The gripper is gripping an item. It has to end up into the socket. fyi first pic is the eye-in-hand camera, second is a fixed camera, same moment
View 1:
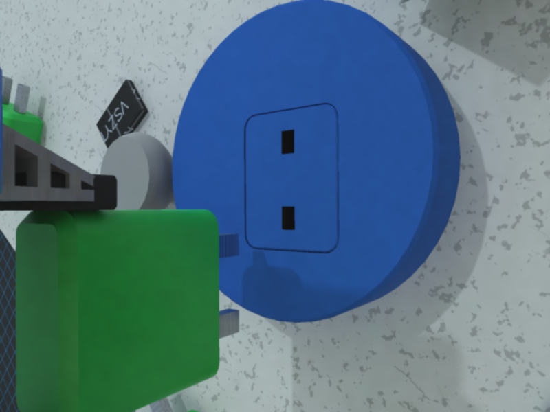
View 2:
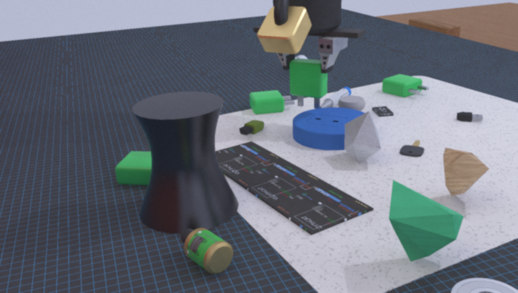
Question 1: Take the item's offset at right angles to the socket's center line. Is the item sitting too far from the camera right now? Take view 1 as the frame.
Yes
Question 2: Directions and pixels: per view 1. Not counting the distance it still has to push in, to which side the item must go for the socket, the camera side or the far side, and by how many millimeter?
To the camera side, 15.8 mm.
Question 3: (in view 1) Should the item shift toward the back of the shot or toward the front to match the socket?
Toward the front
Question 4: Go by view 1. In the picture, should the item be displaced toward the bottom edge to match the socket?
No
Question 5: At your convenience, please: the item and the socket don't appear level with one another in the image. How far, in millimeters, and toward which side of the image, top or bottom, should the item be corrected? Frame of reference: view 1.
Toward the top, 28.3 mm
